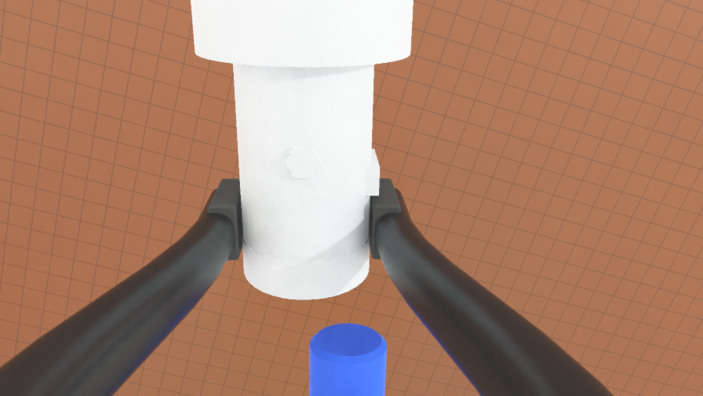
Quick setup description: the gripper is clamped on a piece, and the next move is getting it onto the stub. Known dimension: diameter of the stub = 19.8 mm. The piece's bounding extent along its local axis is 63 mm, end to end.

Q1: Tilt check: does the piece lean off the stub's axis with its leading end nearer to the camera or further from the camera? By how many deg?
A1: Further, 7°
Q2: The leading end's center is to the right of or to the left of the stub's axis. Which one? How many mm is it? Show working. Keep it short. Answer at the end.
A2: Leading end at (307, 267), stub at (348, 338)
Gap along the axis ≈ 22.3 mm
Pushed straight on, it lands at (306, 353)
Its miss has a component of 41.7 px to the left
Scale that way ≈ 4.01 px/mm
Offset = 41.7 / 4.01 = 10.4 mm
So: Left, 10.4 mm
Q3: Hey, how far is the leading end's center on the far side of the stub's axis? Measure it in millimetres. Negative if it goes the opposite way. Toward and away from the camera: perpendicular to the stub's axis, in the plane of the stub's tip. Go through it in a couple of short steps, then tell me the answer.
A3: Leading end at (307, 267), stub at (348, 338)
Gap along the axis ≈ 22.3 mm
Pushed straight on, it lands at (306, 353)
Its miss has a component of 15.4 px nearer to the camera
Scale that way ≈ 2.03 px/mm
Offset = 15.4 / 2.03 = 7.6 mm
So: -7.6
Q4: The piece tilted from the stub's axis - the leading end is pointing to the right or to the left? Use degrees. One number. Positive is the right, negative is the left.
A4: 1
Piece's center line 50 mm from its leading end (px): (304, 46)
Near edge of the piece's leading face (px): (304, 300)
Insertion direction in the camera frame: [-0.03, 0.97, 0.25]
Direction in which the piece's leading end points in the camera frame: [-0.02, 0.93, 0.36]
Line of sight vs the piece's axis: 62°
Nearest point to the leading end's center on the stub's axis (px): (350, 256)
